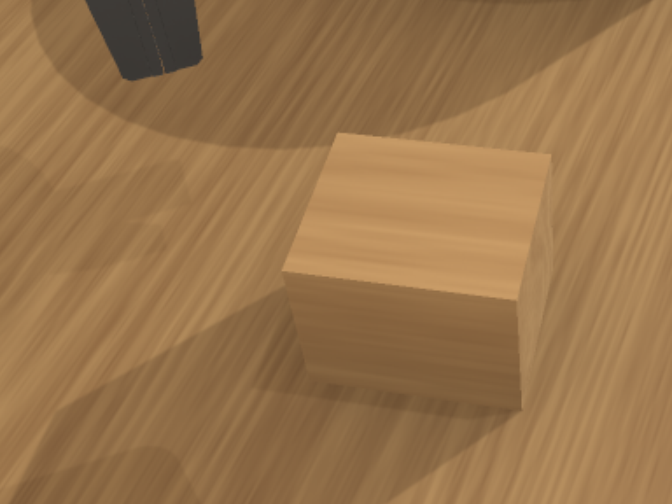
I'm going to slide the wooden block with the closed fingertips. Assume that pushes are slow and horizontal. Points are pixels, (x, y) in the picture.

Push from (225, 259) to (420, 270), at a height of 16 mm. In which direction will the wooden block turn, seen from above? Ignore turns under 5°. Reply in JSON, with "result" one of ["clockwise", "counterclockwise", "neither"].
{"result": "neither"}

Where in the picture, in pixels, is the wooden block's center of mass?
(428, 269)
